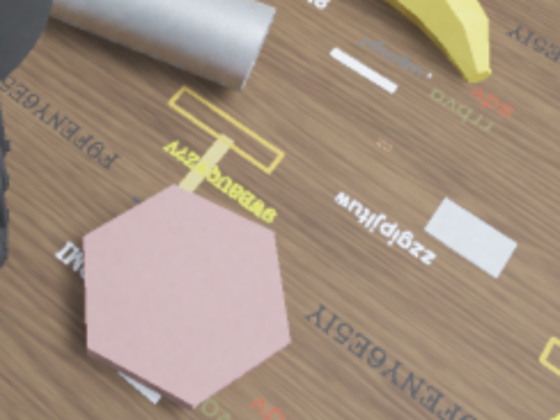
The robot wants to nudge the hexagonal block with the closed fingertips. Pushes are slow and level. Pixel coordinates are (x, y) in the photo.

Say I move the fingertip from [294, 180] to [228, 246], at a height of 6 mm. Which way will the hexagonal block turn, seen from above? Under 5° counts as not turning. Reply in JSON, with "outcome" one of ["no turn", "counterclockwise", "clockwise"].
{"outcome": "no turn"}
